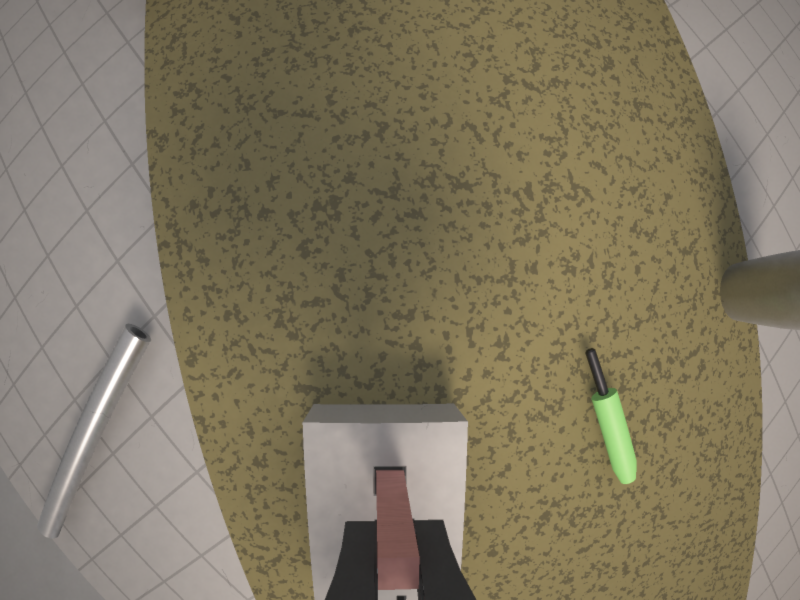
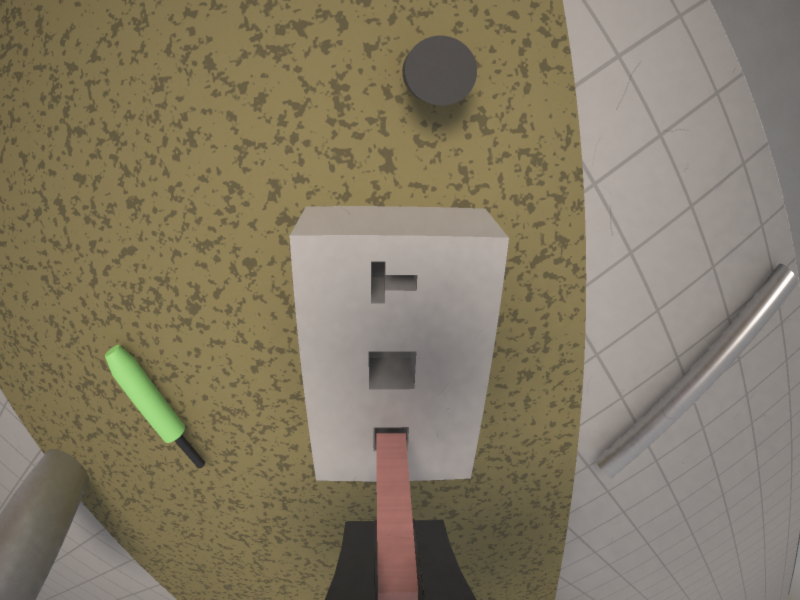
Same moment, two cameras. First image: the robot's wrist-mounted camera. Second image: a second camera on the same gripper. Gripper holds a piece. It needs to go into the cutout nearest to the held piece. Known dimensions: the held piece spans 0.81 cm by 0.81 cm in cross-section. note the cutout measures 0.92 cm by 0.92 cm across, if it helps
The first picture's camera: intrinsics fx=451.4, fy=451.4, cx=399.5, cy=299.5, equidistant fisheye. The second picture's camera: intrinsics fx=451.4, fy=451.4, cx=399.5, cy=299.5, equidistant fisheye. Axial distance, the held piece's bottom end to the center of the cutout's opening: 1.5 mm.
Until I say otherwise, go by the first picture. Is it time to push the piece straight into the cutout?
Yes. It's lined up and straight, so slide it straight in.
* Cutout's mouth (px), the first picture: (389, 481)
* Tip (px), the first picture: (390, 482)
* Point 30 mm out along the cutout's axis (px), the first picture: (393, 528)
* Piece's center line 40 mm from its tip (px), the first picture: (396, 552)
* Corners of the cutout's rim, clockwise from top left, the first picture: (374, 467), (405, 466), (405, 494), (374, 495)
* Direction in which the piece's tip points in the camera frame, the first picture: [-0.05, 0.01, 1.00]
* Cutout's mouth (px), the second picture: (390, 440)
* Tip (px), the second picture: (390, 443)
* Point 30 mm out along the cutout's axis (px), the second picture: (394, 526)
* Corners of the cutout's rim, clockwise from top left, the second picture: (374, 428), (407, 428), (406, 450), (374, 451)
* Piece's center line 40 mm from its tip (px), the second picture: (396, 567)
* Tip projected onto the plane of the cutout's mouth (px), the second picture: (390, 440)
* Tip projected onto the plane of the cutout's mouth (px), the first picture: (389, 481)
